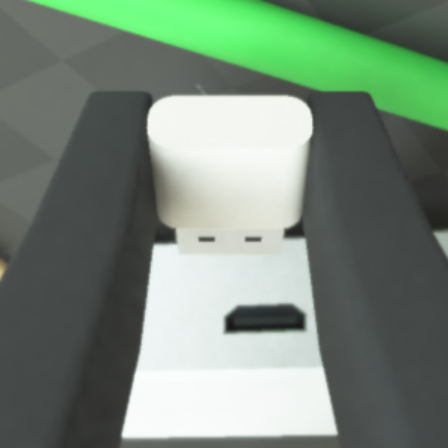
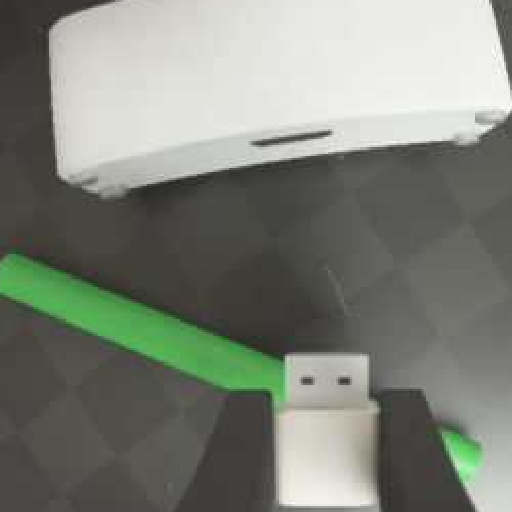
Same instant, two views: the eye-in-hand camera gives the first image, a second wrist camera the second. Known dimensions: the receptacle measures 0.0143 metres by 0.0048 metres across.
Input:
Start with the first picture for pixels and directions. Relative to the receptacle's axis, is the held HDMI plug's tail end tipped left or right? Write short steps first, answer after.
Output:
Tip at (229, 241)
20 mm back along its center line: (229, 154)
If it were straight, that would be at (205, 156)
The difference has a component of 24.2 px right
At about 8.36 px/mm, that's 24.2 / 8.36 = 2.9 mm
Its tail end leans asin(2.9 / 20) = 8° that way, so its tip points left
Final answer: right
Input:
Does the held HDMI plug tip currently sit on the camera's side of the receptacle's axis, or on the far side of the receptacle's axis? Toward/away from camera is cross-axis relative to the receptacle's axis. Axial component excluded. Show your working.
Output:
The first picture: tip at (229, 241), receptacle at (264, 318)
The second picture: tip at (326, 354), receptacle at (291, 139)
Let g be the gap along the axis, d the offset away from the first picture's camera, and s the offset to the right in the first picture
s ≈ -2.0 mm
In the first picture it looks 11.2 mm out along the axis: 0.43 g + 0.9 d + 0.01 s = 11.2
In the second picture it looks 36.5 mm out along the axis: 0.97 g + 0.25 d + 0.06 s = 36.5
Solving: g = 39.4 mm, d = -6.4 mm
Final answer: camera's side
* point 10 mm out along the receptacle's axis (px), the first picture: (258, 293)
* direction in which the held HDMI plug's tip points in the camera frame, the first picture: [0.00, 0.66, 0.75]
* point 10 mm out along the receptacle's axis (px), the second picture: (299, 190)
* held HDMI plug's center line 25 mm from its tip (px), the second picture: (326, 490)
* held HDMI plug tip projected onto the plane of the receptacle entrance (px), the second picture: (291, 129)
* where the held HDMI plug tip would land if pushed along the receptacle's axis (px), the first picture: (263, 355)
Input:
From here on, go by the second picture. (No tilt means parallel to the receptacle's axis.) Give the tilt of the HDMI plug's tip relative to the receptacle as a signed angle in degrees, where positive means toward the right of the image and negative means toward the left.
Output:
+8°
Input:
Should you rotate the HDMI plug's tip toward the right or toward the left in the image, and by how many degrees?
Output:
Toward the left, 8°
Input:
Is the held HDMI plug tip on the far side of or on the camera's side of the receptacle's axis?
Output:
camera's side
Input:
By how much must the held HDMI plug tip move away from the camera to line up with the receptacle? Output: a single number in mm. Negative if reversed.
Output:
6.8
